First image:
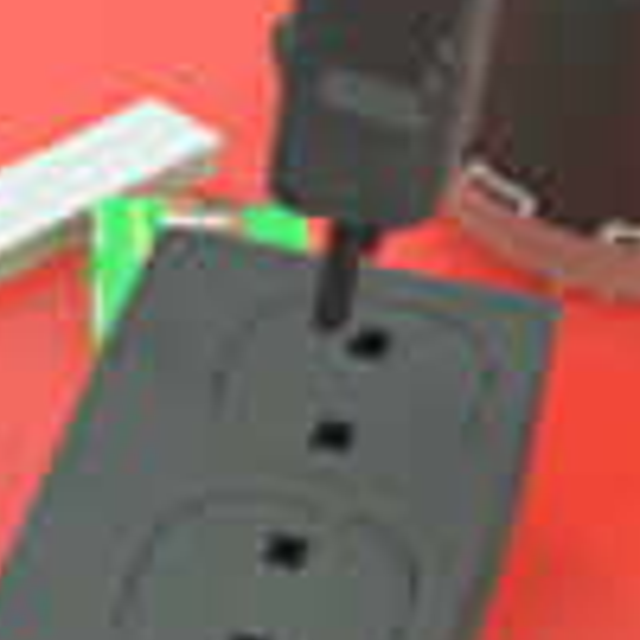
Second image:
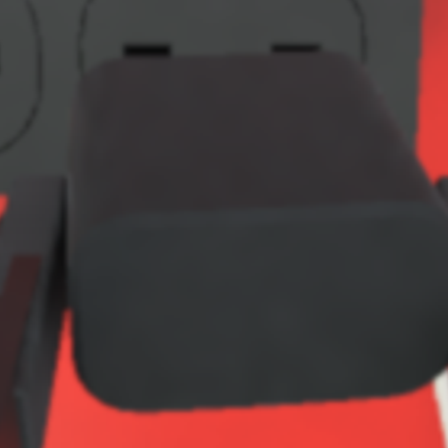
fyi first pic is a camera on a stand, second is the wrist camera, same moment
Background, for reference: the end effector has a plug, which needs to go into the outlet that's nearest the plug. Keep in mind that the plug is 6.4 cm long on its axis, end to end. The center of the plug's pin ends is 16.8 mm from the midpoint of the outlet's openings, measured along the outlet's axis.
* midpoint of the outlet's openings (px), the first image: (352, 387)
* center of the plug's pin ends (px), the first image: (348, 285)
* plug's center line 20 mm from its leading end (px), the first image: (371, 148)
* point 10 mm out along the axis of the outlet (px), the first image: (361, 326)
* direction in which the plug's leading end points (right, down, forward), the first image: [0.00, 0.81, 0.59]
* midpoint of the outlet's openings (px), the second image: (222, 60)
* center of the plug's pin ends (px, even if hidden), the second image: (211, 85)
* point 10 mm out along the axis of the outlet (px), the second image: (221, 84)
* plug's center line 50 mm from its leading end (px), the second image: (254, 251)
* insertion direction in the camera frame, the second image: [0.00, -0.24, 0.97]
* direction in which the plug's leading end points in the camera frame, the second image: [-0.11, -0.23, 0.97]
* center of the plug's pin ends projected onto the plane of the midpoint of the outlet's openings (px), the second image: (213, 45)
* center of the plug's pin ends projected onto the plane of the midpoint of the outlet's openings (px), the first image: (332, 388)
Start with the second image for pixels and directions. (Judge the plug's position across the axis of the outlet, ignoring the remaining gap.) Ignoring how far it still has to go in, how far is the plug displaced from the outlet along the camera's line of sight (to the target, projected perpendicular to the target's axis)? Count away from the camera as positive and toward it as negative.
-2.3 mm
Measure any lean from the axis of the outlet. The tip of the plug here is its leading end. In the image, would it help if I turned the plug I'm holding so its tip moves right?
Yes
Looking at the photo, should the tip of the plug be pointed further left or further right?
It should be pointed further right.
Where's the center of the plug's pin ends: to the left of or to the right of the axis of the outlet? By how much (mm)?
left, 1.3 mm
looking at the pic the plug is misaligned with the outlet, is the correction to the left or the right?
to the right
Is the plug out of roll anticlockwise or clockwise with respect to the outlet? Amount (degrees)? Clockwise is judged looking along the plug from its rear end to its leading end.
0 deg
